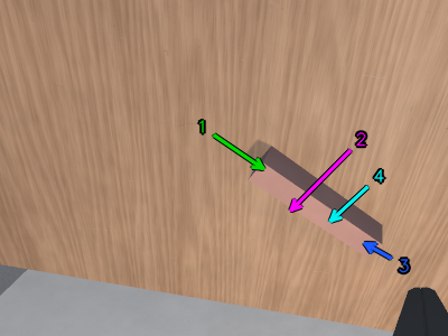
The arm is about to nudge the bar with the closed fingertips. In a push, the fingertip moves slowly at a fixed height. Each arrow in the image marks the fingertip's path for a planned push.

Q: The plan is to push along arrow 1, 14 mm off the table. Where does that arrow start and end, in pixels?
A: From (214, 135) to (262, 168)

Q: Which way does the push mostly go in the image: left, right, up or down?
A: right

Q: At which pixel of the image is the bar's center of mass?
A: (321, 204)

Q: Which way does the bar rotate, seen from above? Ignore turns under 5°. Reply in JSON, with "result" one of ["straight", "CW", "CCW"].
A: {"result": "straight"}
